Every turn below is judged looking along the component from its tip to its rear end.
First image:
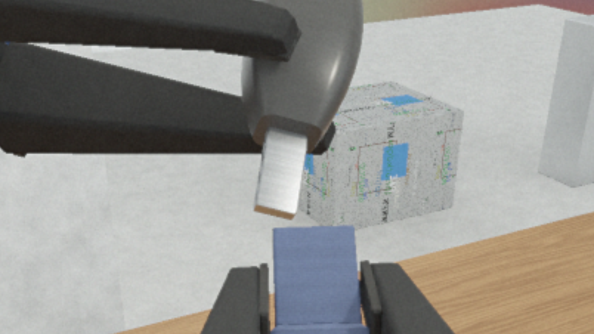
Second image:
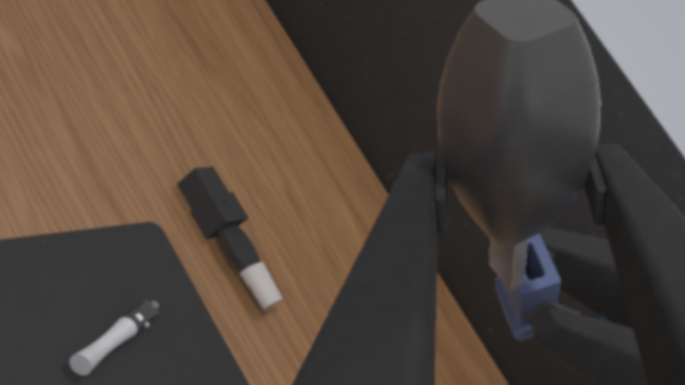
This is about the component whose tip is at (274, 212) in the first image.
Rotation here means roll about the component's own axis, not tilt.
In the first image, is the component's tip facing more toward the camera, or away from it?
toward

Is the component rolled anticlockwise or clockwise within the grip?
clockwise

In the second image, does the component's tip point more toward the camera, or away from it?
away

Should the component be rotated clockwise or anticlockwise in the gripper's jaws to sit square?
anticlockwise
